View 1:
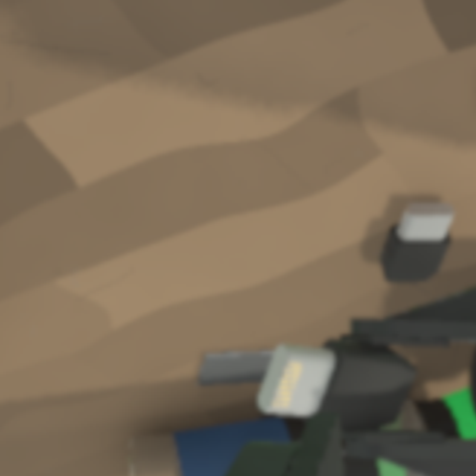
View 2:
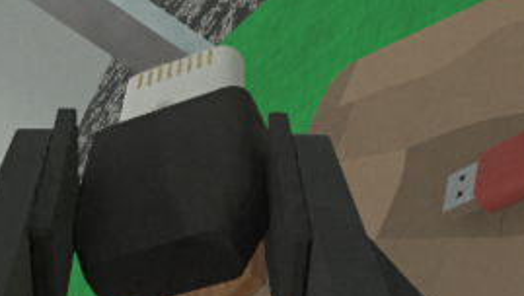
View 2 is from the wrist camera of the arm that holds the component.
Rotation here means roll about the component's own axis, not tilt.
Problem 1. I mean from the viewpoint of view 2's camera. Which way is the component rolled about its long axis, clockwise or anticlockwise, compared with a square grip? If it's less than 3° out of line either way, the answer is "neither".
anticlockwise
